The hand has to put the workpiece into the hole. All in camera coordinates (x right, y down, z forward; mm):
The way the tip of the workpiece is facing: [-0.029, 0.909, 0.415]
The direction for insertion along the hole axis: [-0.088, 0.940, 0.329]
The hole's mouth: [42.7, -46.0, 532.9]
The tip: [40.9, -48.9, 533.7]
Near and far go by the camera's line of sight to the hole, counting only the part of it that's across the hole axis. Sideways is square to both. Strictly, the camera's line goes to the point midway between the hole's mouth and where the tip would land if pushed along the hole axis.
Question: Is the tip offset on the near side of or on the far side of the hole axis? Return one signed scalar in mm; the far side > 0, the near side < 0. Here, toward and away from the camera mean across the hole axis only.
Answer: 1.5

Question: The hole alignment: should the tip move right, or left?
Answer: right

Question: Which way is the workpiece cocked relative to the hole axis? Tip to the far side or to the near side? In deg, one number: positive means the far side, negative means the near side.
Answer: 6

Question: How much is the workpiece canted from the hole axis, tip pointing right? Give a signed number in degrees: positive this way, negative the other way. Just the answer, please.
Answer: 3
